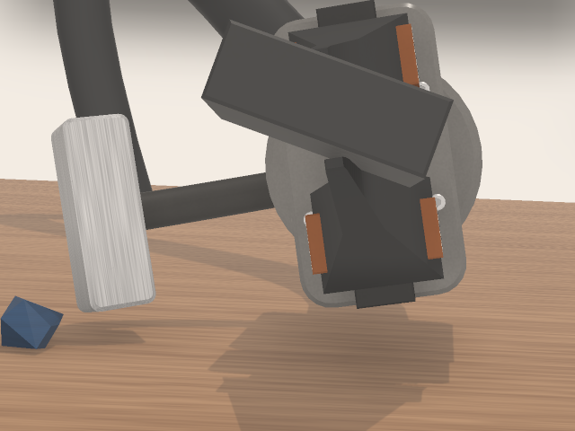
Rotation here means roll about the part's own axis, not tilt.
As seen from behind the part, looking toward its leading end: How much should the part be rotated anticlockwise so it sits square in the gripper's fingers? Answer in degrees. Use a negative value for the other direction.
-28
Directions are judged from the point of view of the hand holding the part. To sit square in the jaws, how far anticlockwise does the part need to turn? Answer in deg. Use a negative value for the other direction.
-28
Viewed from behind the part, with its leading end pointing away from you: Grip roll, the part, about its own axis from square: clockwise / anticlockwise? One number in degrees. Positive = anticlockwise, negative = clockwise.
28
